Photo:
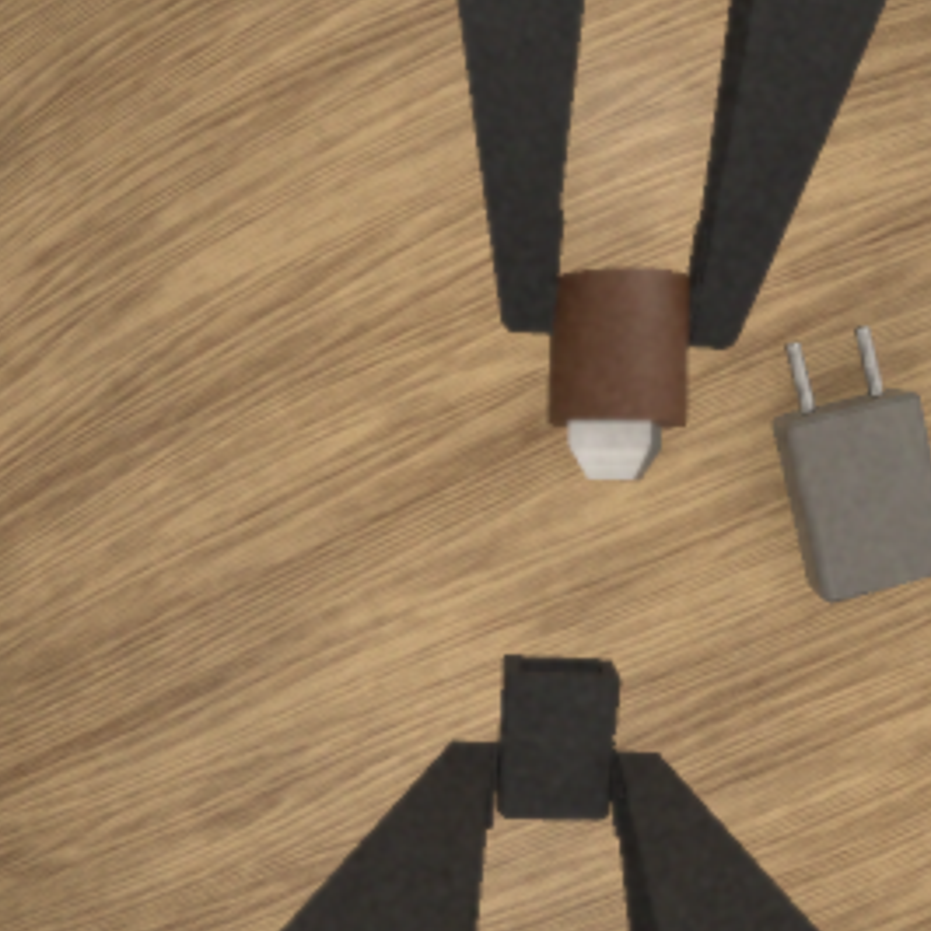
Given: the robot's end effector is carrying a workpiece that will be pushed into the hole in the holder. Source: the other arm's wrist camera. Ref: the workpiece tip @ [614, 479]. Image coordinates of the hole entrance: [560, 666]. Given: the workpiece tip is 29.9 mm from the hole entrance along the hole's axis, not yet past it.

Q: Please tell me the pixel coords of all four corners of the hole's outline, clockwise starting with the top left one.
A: [518, 658], [598, 662], [604, 674], [520, 670]
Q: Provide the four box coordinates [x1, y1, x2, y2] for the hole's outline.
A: [518, 658, 604, 674]
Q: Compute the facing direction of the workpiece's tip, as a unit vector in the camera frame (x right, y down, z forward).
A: [-0.03, 0.99, 0.10]
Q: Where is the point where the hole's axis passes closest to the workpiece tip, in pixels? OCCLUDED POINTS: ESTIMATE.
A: [574, 474]
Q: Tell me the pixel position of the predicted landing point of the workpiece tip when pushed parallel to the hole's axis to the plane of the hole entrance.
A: [598, 677]
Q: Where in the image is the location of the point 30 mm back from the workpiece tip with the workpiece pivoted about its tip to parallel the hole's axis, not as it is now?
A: [629, 275]
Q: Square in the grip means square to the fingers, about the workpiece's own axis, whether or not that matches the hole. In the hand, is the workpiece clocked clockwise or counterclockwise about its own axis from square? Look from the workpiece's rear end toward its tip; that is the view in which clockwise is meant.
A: clockwise
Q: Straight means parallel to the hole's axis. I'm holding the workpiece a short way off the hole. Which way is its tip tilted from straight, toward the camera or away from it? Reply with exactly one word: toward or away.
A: toward
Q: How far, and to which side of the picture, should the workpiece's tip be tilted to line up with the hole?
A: 2.5° to the left
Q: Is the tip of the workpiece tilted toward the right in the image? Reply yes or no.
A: yes
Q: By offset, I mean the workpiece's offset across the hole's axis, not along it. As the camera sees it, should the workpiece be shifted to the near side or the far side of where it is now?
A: the far side
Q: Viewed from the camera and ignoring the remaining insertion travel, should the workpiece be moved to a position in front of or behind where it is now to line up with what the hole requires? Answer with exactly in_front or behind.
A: behind
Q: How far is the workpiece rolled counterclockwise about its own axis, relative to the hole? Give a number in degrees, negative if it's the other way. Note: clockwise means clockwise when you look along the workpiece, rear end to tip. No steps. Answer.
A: -24.9
